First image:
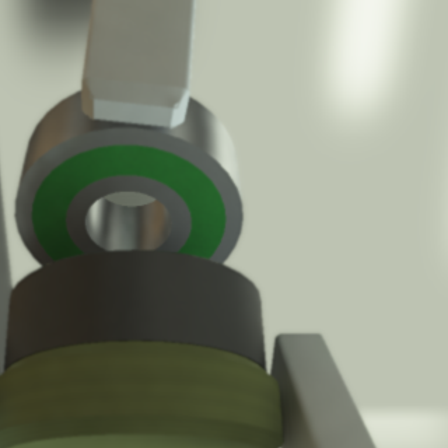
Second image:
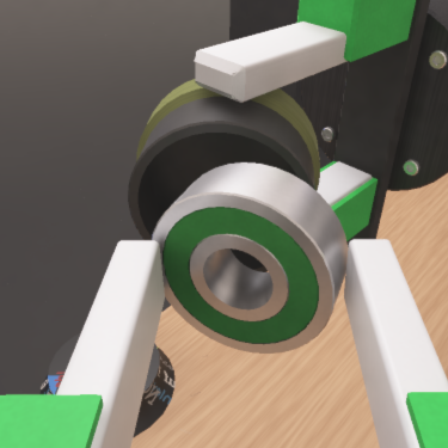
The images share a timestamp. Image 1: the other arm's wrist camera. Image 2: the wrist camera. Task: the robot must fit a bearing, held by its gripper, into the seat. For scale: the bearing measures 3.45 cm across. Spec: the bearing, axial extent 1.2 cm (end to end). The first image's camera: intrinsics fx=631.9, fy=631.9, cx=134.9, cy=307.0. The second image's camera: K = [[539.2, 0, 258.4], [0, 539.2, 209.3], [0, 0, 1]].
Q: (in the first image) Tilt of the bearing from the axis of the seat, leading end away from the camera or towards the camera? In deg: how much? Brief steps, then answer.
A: Leading end at (128, 225)
10 mm back along its center line: (130, 182)
If it were straight, that would be at (128, 169)
The difference has a component of 10.5 px away from the camera
At about 3.58 px/mm, that's 10.5 / 3.58 = 2.9 mm
Its tail end leans asin(2.9 / 10) = 17° that way, so its leading end points towards the camera
Answer: towards, 17°
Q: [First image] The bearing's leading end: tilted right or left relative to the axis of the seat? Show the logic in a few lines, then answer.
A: Leading end at (128, 225)
10 mm back along its center line: (130, 182)
If it were straight, that would be at (128, 169)
The difference has a component of 1.7 px right
At about 6.26 px/mm, that's 1.7 / 6.26 = 0.3 mm
Its tail end leans asin(0.3 / 10) = 2° that way, so its leading end points left
Answer: left
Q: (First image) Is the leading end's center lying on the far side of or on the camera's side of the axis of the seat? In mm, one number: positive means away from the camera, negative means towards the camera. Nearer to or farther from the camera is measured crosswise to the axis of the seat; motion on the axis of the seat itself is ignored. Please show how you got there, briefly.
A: The first image: leading end at (128, 225), seat at (135, 305)
The second image: leading end at (259, 244), seat at (221, 208)
Let g be the gap along the axis, d the offset away from the first image's camera, and s the offset to the right in the first image
s ≈ -1.1 mm
In the first image it looks 12.2 mm out along the axis: 0.92 g - 0.38 d = 12.2
In the second image it looks 8.3 mm across the axis (right is positive): -0.99 d - 0.13 s = 8.3
Solving: g = 9.9 mm, d = -8.2 mm
Answer: -8.2
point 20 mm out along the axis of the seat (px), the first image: (135, 196)
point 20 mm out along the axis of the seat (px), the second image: (210, 271)
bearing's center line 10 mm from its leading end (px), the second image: (240, 274)
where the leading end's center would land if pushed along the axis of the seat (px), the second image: (261, 215)
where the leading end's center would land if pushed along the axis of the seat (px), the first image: (128, 284)
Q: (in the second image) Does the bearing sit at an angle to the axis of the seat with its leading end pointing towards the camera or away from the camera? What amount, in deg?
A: away, 1°
